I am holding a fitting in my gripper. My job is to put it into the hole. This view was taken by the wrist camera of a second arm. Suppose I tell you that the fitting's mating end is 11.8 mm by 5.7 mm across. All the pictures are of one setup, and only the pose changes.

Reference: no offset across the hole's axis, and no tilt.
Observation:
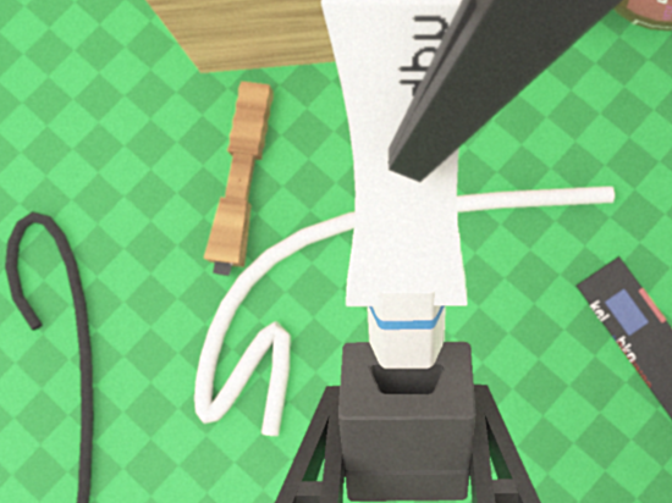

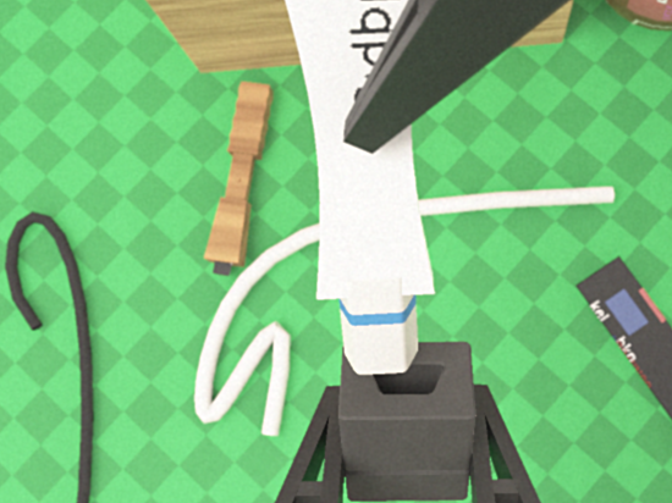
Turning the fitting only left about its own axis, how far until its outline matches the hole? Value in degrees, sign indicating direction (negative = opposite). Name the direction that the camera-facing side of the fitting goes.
1
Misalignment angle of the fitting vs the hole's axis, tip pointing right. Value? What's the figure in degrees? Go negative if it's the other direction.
2
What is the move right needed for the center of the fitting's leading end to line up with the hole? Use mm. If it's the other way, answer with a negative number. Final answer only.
4.0
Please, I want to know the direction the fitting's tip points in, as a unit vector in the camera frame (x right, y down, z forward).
[0.03, 0.84, 0.54]

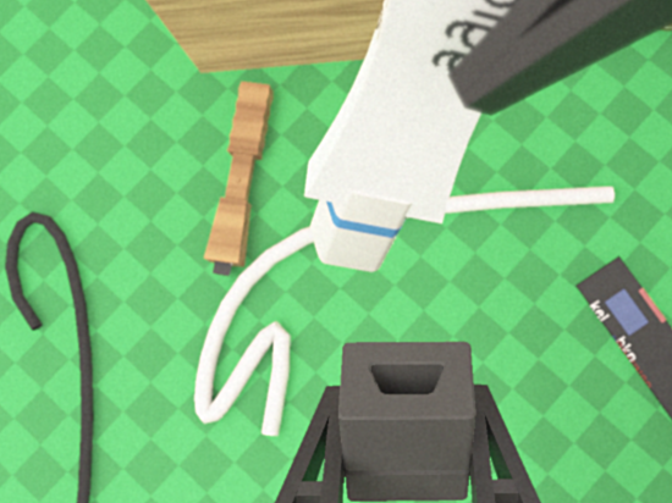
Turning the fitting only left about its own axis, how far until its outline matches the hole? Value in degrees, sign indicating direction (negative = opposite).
-1
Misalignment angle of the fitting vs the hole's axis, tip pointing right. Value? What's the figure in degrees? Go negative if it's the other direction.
-15
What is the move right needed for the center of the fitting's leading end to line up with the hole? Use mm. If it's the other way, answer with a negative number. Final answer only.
7.7
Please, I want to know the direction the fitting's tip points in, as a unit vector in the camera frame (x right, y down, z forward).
[-0.30, 0.48, 0.83]

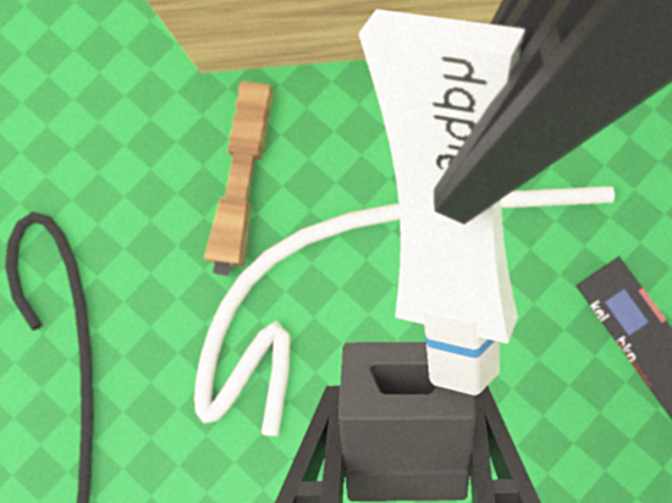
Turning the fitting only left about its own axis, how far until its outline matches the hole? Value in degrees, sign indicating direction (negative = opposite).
-21
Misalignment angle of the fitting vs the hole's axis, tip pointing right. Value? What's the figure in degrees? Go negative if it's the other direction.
4
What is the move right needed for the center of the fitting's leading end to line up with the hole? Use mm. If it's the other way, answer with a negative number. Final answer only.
-8.4
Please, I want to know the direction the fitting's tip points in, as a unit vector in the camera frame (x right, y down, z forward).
[0.06, 0.70, 0.72]

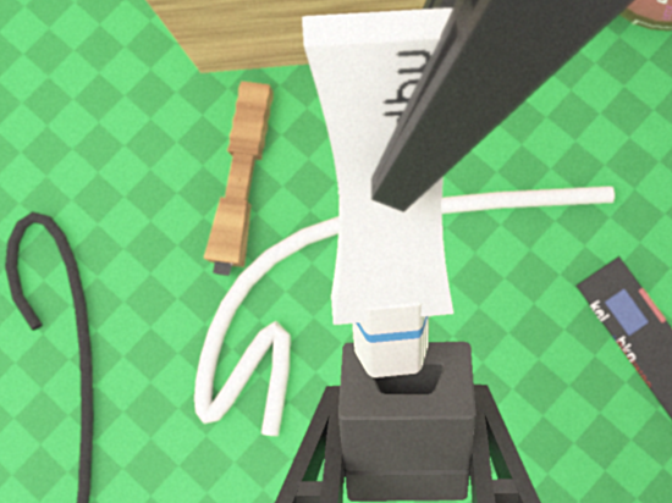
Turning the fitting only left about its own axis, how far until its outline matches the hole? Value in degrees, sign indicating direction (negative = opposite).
6
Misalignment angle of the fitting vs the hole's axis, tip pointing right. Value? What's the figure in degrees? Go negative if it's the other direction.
0
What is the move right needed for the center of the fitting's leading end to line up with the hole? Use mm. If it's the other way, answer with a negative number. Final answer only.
2.2
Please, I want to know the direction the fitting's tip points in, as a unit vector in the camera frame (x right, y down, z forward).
[-0.02, 0.64, 0.77]

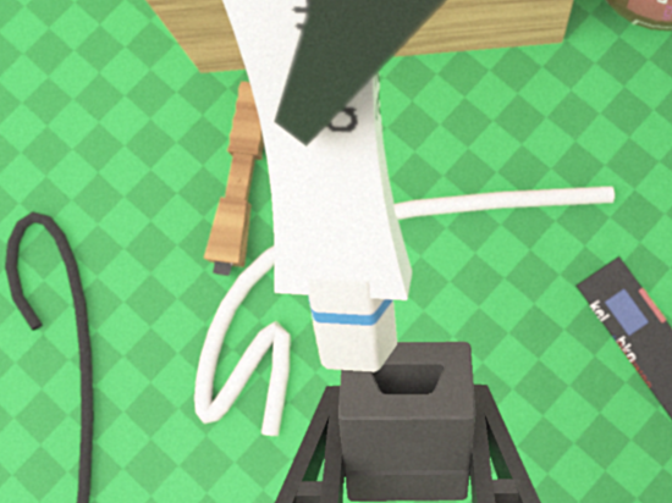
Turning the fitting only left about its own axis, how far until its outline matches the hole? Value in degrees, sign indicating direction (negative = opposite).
-7
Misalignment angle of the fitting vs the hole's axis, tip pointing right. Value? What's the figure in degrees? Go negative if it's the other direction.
3
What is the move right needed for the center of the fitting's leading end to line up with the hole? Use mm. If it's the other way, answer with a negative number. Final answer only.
7.8
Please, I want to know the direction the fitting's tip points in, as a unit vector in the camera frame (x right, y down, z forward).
[0.03, 0.73, 0.69]

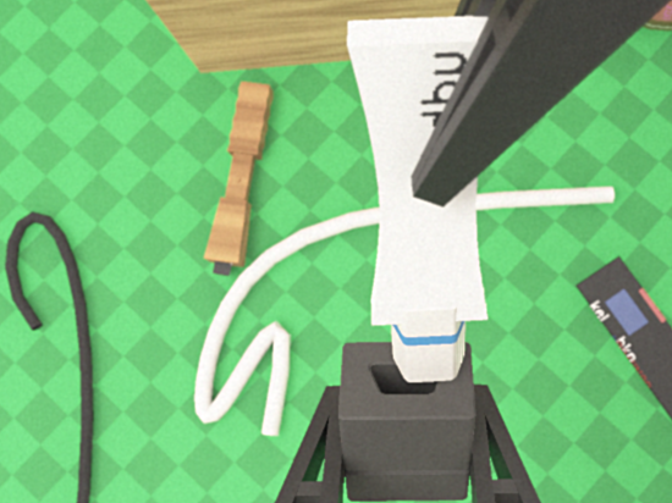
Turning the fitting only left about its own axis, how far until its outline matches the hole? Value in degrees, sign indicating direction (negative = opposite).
2
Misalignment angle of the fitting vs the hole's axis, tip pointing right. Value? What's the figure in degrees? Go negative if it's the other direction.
1
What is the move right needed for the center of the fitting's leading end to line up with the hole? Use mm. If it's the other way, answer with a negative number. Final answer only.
-3.7
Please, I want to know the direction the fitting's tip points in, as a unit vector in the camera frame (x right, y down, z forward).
[0.01, 0.69, 0.72]

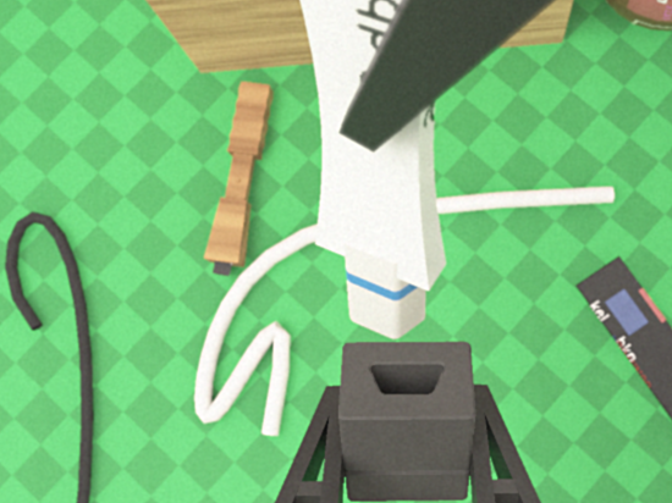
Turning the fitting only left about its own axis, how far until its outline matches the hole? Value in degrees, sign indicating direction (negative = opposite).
-28
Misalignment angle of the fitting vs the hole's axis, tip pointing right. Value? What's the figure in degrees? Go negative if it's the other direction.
0
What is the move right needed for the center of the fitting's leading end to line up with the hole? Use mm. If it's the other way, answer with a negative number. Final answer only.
3.7
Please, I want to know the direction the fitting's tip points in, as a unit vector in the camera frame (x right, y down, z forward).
[-0.03, 0.63, 0.78]
